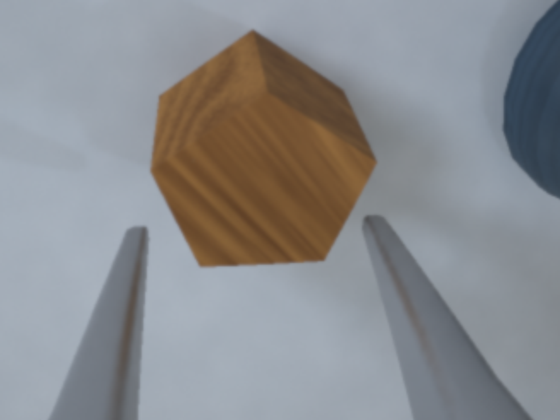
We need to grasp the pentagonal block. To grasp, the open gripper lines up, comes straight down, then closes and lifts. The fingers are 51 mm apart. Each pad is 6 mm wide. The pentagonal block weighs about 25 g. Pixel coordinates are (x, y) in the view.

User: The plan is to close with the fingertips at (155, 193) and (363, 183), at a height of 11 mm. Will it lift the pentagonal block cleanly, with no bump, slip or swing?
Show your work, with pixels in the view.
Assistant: Way in: clear.
The fingers overlap it by 20 mm from their tips.
Width at the pads: 32 mm
Once gripped, the pads press on it about 20° from head-on.
Weight: about 25 g
Center of mass: (258, 153), 13 mm horizontally from the middle of where it's gripped
The pads can hold that.
Answer: Yes.
